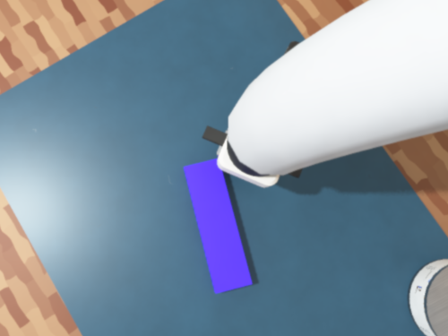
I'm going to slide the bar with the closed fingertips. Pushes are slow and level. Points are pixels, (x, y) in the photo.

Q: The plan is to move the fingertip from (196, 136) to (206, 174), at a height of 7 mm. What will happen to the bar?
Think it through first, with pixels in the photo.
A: In the photo, it goes mostly down.
The center of mass is at (216, 224).
The push's line passes through the center of mass.
Pushing down, through the center of mass, slides it with almost no turn.
Answer: It slides along with almost no turn.
